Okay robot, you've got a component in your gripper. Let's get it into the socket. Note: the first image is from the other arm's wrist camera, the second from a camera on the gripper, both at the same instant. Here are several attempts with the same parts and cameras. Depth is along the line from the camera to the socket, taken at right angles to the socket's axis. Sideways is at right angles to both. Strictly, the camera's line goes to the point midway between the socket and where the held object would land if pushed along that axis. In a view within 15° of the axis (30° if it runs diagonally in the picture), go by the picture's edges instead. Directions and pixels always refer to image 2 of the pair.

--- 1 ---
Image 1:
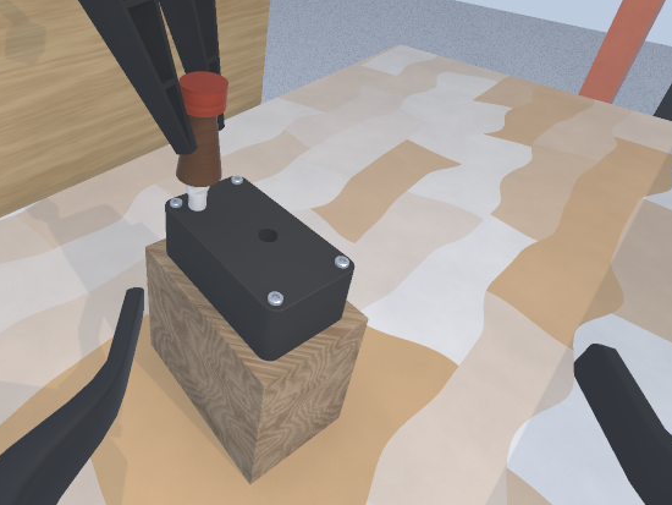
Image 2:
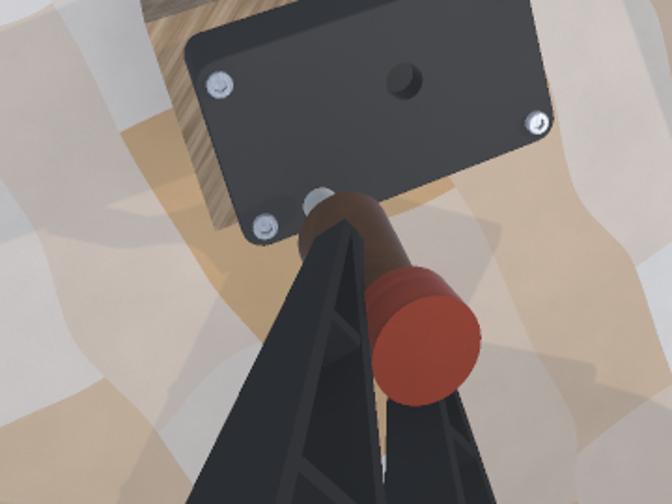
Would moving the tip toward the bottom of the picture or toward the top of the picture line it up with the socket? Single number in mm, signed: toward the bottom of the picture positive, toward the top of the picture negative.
-26
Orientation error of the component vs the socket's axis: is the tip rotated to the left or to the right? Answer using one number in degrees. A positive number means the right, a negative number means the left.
-2.5
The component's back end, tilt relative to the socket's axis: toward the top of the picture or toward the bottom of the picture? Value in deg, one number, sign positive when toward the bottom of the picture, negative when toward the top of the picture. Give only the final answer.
-1.0

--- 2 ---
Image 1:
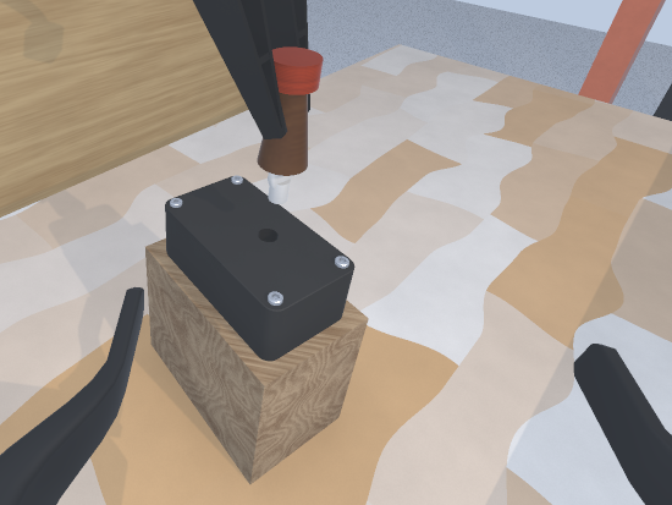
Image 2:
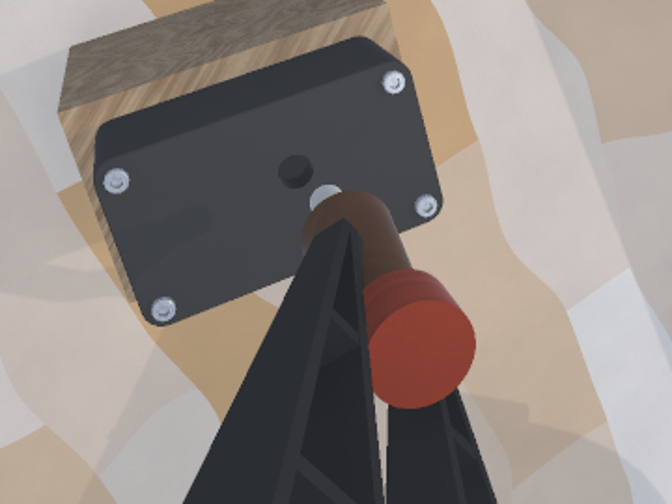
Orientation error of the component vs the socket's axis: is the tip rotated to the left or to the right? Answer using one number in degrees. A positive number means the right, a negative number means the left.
0.0
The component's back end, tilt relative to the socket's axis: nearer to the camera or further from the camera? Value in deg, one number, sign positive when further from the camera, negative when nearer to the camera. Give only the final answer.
0.0

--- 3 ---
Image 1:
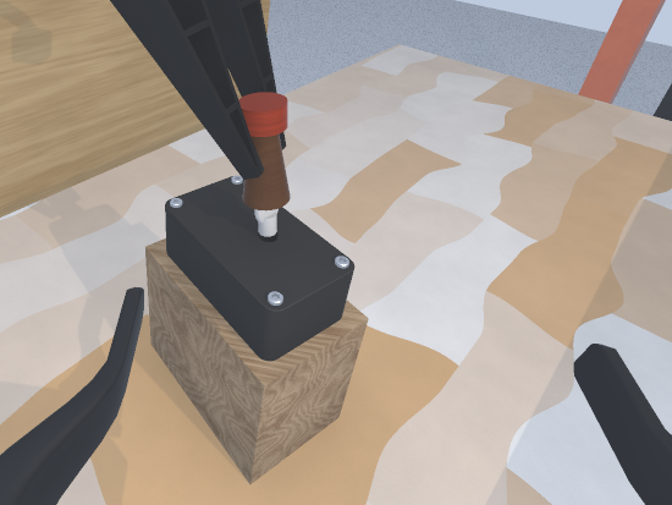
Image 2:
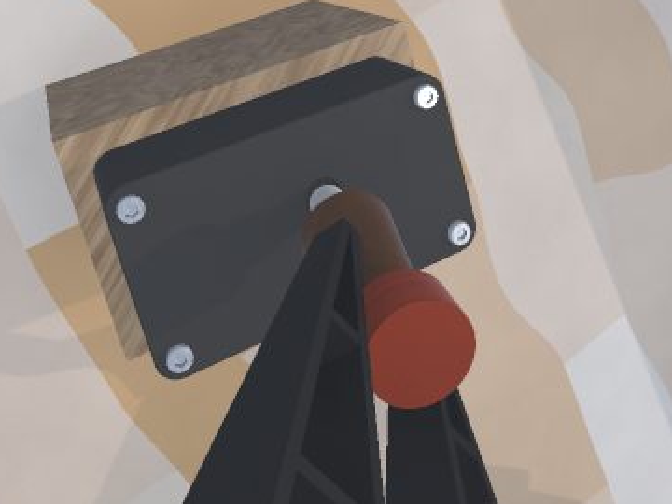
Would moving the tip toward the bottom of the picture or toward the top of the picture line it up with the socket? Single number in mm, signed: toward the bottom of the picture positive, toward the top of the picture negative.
0
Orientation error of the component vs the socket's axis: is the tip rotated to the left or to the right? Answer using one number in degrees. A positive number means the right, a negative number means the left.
5.3
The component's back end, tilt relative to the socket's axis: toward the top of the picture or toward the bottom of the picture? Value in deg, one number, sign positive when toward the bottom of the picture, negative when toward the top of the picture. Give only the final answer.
5.4

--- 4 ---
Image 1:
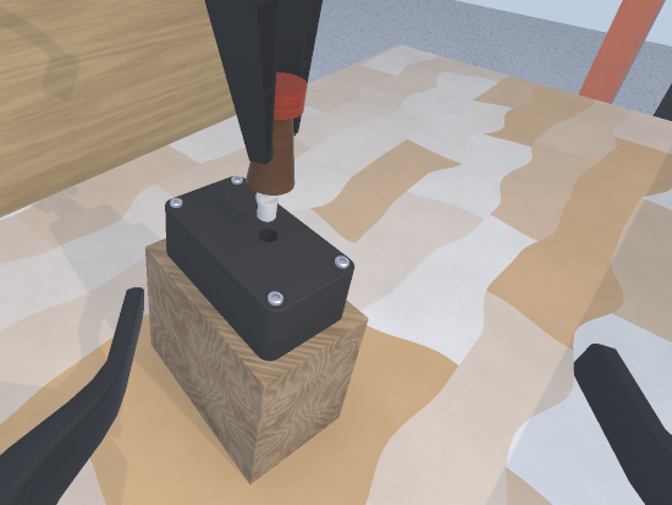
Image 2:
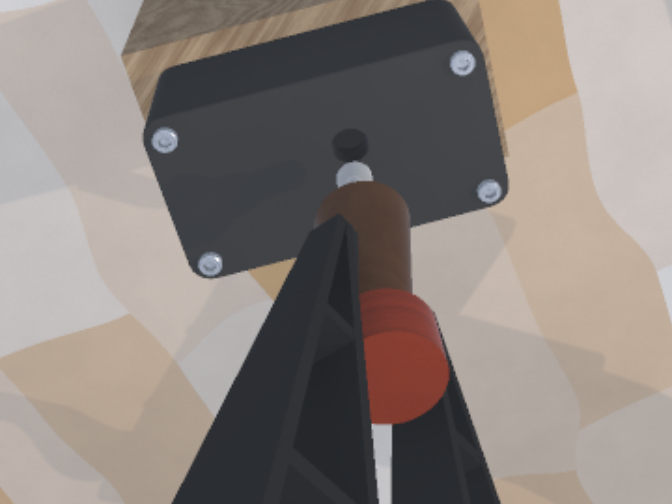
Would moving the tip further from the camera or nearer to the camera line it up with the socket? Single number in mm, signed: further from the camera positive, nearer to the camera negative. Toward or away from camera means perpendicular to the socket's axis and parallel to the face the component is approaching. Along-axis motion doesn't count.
-2
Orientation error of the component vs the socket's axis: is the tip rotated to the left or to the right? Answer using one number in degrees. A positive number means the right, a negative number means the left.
0.2
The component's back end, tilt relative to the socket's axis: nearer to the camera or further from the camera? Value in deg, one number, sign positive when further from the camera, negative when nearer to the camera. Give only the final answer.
0.0

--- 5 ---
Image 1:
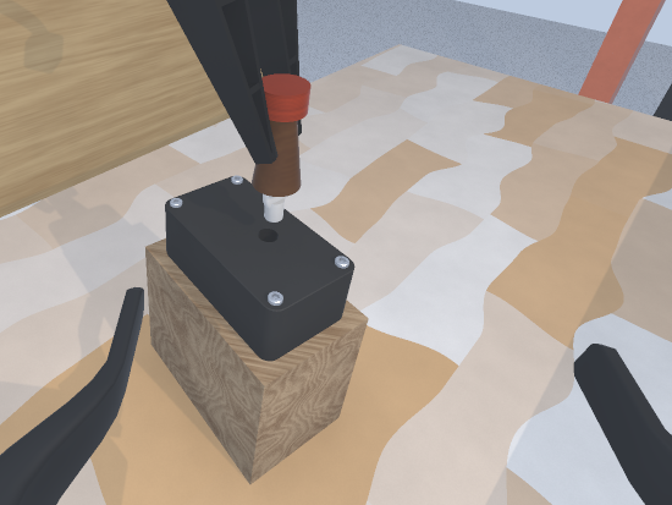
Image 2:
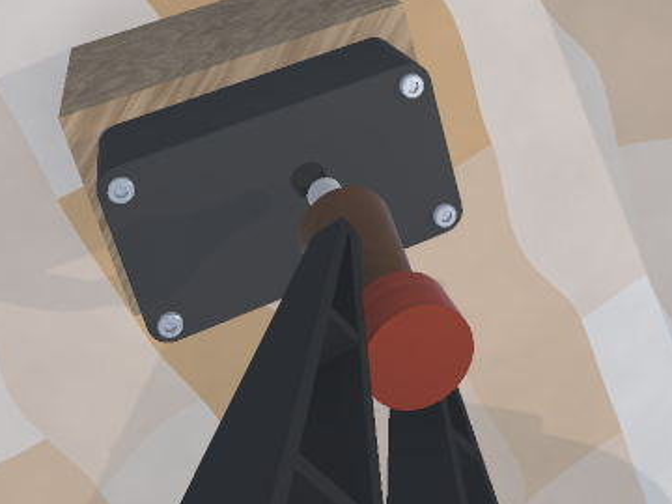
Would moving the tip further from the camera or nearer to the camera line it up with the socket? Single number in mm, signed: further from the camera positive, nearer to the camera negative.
0
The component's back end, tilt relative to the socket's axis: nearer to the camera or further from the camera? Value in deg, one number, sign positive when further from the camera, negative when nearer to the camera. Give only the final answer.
2.1

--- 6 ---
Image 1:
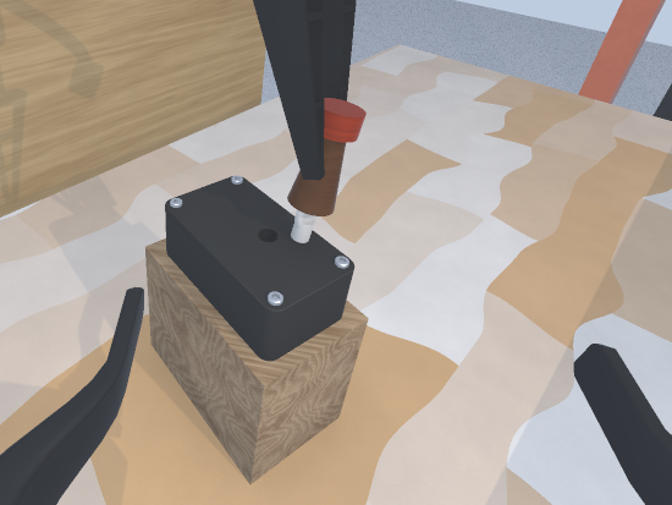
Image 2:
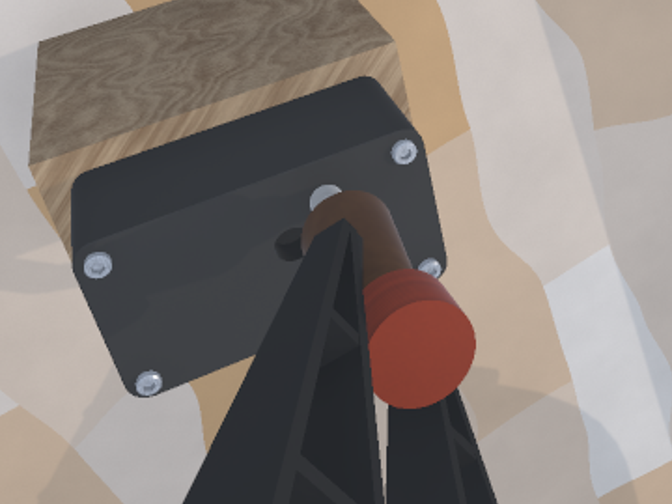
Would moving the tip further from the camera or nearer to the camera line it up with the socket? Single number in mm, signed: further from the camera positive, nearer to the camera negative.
8
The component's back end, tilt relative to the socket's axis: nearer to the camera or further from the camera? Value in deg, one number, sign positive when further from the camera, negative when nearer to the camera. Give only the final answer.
-9.8
